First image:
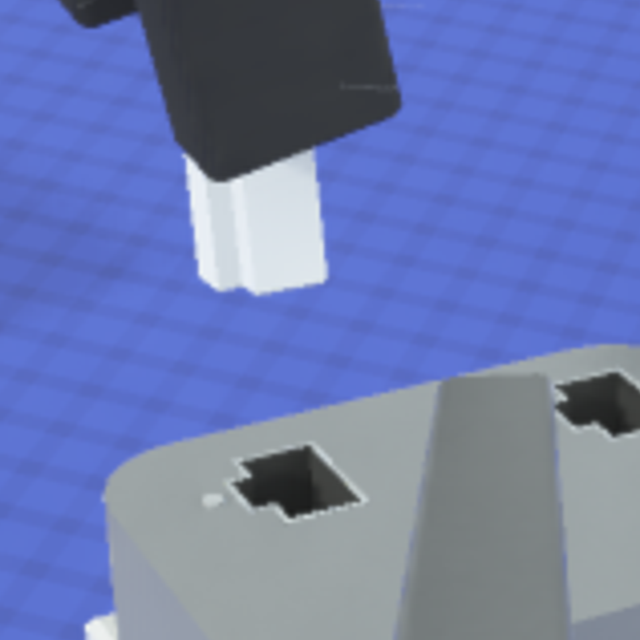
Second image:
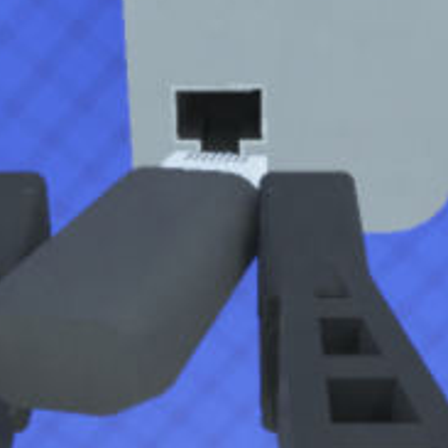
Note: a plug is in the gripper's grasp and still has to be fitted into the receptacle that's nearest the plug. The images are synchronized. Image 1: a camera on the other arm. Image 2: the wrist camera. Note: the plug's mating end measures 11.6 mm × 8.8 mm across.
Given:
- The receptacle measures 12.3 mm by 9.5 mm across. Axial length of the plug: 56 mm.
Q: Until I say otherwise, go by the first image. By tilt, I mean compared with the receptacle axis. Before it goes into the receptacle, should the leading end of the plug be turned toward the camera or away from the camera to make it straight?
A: away
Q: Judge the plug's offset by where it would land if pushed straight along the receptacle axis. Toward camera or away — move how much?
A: 3.0 mm away from the camera.
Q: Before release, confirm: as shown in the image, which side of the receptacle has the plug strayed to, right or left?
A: Left
